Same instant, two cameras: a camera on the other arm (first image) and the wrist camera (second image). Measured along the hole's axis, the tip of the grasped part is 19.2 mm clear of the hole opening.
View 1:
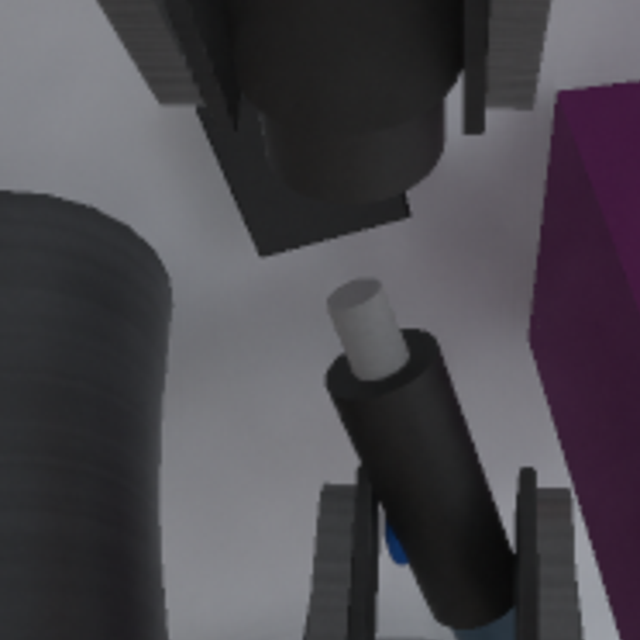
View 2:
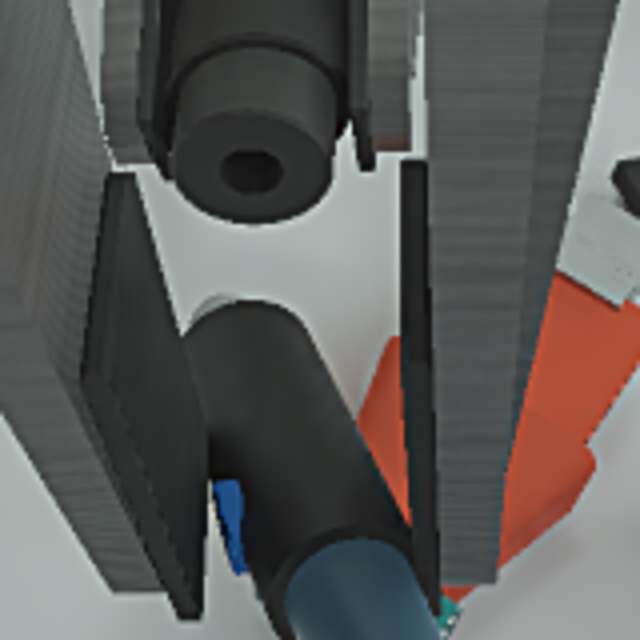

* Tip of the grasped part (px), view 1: (353, 293)
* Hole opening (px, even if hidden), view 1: (354, 141)
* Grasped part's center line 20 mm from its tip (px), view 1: (419, 457)
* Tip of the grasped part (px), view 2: (223, 322)
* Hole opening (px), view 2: (251, 172)
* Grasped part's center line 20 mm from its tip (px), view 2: (277, 439)
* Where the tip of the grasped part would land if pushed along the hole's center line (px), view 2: (238, 165)
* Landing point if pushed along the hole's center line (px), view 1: (341, 148)
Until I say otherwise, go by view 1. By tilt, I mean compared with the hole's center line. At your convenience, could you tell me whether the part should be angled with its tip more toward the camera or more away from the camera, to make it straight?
Toward
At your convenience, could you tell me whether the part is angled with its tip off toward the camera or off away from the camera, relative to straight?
Away
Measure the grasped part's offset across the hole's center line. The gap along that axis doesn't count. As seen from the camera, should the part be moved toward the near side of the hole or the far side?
far
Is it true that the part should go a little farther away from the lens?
Yes
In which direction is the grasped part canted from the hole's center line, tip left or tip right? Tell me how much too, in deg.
Left, 15 deg
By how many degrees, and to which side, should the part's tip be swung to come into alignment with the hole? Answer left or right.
15 degrees, right
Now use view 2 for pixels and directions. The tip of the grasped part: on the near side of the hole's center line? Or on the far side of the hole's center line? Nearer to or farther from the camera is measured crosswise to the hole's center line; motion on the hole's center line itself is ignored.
Near side
